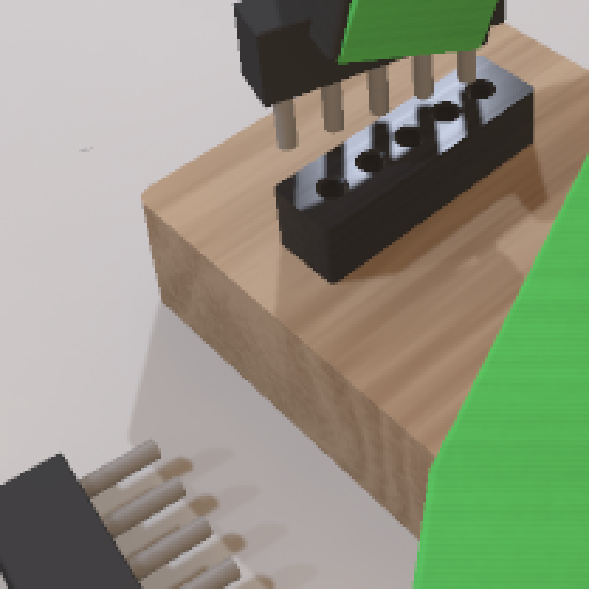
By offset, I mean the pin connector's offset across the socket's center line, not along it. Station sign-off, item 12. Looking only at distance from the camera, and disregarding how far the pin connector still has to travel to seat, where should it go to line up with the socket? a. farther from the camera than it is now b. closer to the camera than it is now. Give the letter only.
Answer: b

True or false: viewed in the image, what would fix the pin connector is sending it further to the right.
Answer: True

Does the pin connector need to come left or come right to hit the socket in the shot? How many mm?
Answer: Right, 4 mm

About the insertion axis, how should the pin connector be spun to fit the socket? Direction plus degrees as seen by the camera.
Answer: CCW 15°

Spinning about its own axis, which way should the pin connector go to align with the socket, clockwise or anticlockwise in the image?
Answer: It should go anticlockwise.
